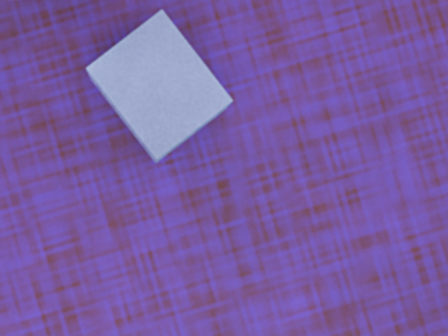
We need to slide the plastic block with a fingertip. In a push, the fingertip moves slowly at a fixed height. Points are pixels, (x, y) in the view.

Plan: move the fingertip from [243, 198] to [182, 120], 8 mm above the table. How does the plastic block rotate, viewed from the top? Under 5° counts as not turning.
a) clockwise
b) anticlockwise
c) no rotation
c

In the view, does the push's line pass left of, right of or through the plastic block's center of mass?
Through it

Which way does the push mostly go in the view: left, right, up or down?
up
